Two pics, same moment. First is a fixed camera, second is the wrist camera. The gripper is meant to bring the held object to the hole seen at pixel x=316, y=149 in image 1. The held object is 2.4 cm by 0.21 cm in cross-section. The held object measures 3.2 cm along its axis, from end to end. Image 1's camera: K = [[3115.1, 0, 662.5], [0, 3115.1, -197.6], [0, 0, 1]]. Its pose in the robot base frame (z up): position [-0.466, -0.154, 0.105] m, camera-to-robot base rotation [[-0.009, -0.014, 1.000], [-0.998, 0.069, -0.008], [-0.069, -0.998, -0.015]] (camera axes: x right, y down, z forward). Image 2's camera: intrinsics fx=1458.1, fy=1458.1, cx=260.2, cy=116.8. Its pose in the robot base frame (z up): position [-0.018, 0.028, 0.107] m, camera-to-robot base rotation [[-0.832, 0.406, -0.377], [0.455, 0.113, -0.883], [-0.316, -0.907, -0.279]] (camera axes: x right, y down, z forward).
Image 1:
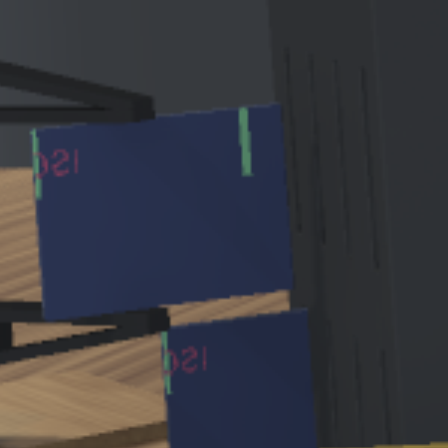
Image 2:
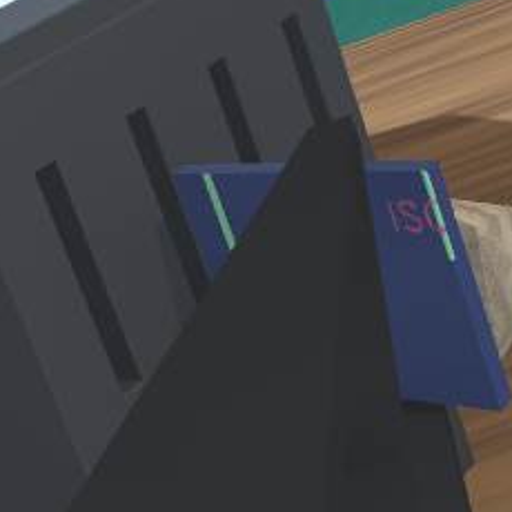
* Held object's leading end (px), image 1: (286, 196)
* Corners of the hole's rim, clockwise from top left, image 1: (306, 53), (312, 55), (325, 245), (320, 243)
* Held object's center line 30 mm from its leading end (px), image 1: (53, 223)
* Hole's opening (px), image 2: (177, 219)
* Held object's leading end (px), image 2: (216, 273)
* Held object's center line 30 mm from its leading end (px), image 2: (453, 287)
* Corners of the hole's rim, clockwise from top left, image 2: (127, 117), (146, 106), (224, 316), (207, 329)
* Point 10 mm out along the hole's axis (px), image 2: (245, 221)
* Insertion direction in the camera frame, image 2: [-0.72, 0.04, 0.70]
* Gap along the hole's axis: 4.1 mm
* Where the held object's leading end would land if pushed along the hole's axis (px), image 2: (189, 272)
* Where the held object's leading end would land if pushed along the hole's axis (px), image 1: (317, 192)
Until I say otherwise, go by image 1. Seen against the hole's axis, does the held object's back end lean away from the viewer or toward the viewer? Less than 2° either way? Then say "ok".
ok
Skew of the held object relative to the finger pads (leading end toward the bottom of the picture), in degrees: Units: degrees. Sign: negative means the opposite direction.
0
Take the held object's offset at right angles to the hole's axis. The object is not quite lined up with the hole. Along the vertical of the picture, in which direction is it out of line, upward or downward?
Downward
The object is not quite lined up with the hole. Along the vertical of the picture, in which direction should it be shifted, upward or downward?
Upward
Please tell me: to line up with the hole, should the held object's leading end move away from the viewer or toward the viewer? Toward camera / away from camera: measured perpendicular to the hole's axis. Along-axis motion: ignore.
Toward
